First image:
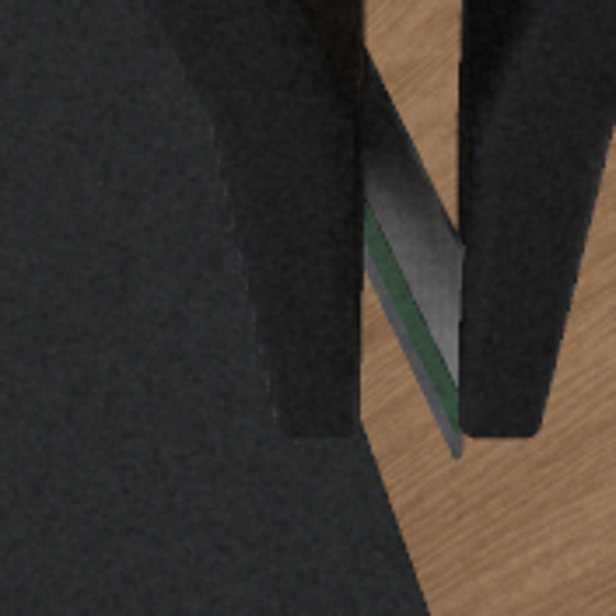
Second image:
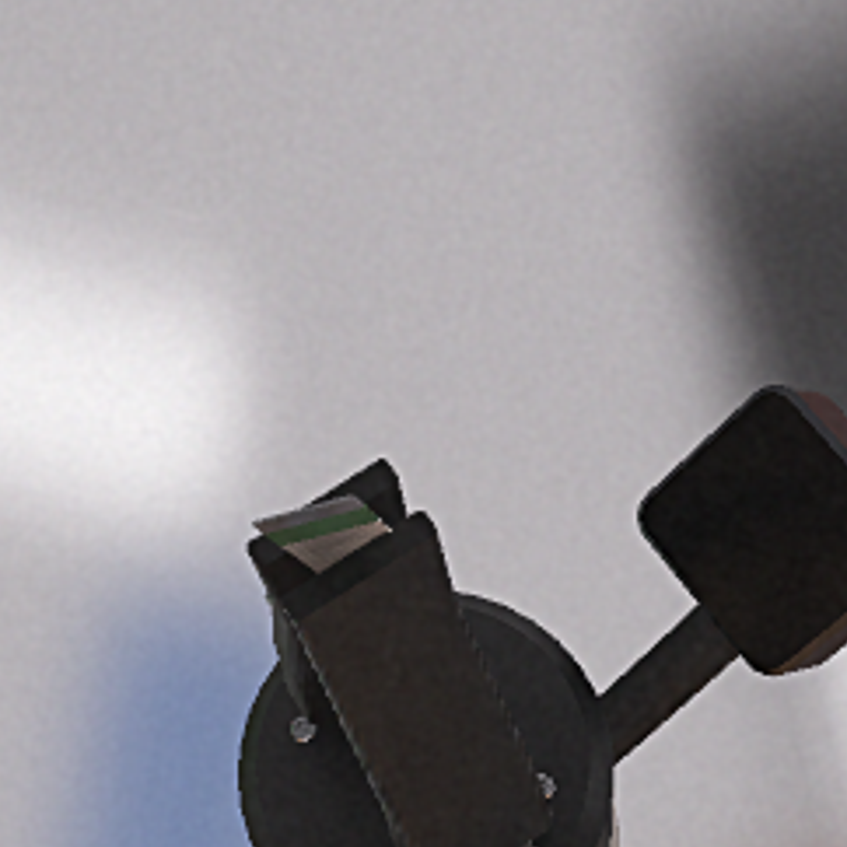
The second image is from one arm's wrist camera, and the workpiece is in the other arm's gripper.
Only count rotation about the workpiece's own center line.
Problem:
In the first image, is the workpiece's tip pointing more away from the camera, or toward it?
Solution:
away
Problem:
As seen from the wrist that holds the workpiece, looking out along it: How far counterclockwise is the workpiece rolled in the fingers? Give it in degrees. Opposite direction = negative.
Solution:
24
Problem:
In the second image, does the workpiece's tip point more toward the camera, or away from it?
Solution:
toward
